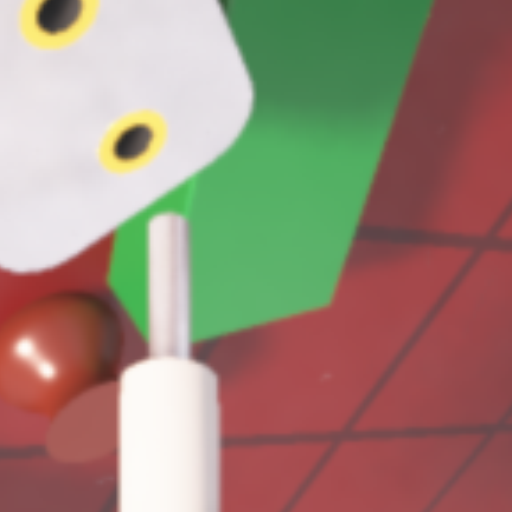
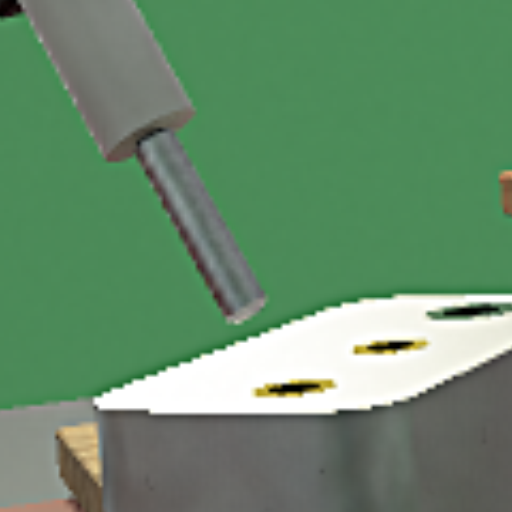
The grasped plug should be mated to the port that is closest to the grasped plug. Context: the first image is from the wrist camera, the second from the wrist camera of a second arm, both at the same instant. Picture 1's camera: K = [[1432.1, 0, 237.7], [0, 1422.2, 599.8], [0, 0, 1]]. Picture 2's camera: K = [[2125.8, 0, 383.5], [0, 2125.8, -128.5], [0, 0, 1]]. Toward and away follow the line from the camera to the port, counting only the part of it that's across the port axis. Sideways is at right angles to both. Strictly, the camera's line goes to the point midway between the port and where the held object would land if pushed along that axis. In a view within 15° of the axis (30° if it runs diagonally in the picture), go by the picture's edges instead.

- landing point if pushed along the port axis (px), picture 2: (257, 398)
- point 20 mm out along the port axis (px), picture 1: (231, 281)
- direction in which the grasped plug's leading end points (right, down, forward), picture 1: [-0.02, -0.94, 0.34]
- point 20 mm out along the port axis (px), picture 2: (273, 158)
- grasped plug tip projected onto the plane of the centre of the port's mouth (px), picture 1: (136, 174)

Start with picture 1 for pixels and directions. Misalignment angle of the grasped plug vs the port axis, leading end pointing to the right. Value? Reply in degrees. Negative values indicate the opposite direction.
28.7

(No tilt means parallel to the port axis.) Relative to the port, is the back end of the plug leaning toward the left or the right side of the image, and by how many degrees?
Toward the left side, 28.7 degrees
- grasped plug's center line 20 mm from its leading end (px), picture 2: (139, 116)
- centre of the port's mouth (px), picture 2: (293, 388)
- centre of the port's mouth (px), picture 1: (133, 142)
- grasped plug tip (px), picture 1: (169, 221)

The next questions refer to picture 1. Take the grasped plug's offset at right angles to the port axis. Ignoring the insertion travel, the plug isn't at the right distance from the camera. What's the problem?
It's too far from the camera.

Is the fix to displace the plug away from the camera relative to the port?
No
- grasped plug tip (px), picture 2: (249, 315)
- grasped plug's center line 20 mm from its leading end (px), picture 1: (169, 401)
